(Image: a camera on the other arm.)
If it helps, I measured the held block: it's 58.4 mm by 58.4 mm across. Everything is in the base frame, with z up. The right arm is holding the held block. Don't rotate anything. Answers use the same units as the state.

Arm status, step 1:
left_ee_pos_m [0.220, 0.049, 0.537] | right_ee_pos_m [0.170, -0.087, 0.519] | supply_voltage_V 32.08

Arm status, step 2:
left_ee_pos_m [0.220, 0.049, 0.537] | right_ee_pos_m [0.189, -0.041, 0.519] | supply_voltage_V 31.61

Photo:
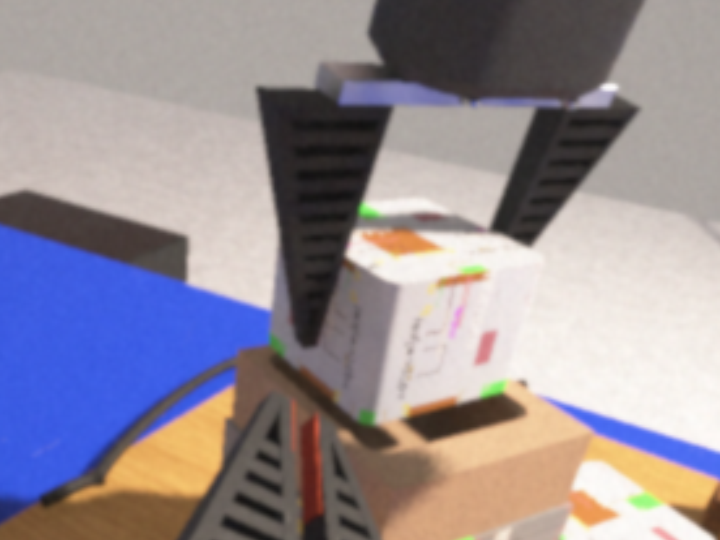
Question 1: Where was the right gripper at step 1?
[0.170, -0.087, 0.519]
